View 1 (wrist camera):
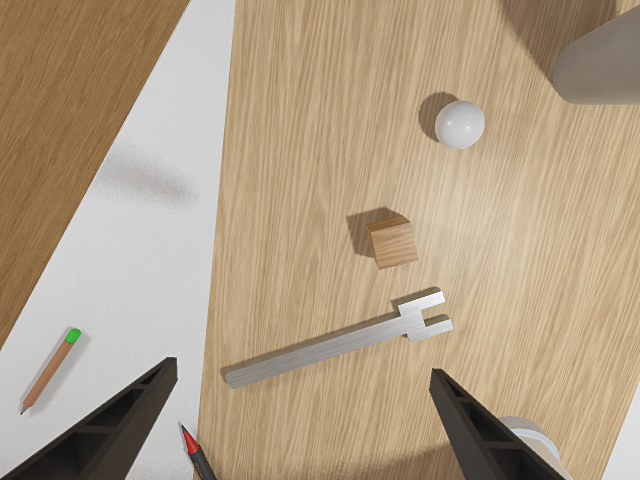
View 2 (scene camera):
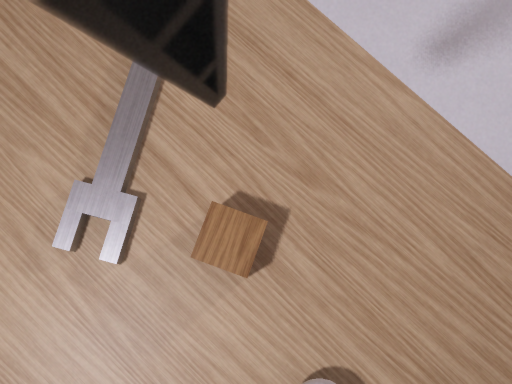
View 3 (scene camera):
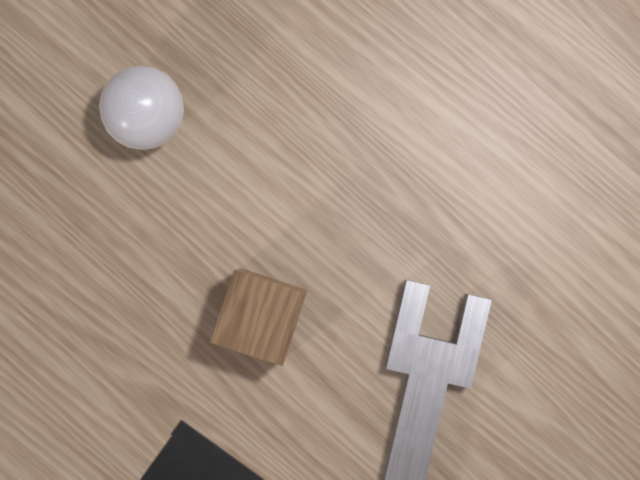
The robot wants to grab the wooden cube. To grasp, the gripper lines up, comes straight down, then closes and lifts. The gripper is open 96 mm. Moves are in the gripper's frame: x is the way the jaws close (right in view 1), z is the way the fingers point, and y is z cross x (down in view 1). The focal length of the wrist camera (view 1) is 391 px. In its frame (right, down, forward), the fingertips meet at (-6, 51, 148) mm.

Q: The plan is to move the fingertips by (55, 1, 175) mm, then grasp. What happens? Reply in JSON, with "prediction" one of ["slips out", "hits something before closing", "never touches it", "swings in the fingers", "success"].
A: {"prediction": "success"}
